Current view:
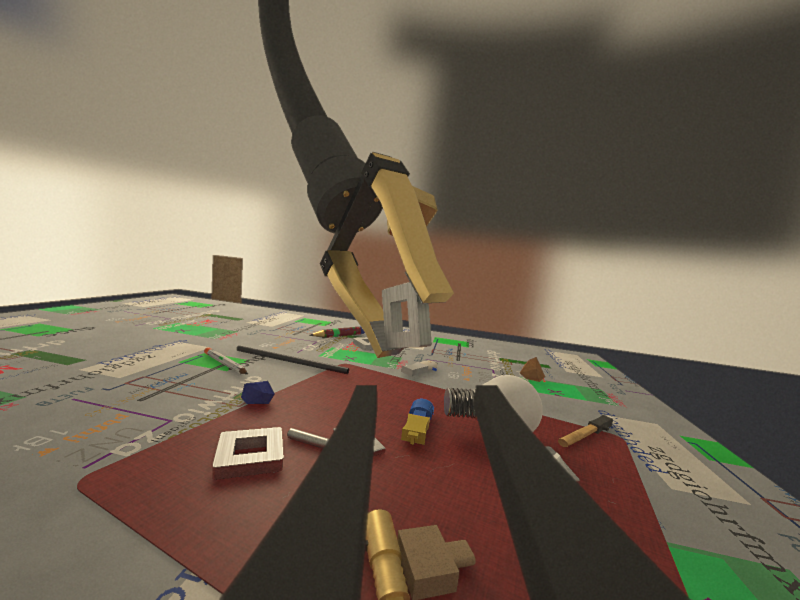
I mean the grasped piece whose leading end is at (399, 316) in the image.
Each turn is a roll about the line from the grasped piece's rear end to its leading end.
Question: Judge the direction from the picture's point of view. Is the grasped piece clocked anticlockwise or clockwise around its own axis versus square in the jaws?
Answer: Clockwise

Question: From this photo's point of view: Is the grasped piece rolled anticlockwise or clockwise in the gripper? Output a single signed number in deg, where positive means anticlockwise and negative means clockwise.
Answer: -31

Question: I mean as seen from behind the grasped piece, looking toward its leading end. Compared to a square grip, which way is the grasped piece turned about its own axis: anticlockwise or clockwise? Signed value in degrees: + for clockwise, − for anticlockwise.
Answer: -31
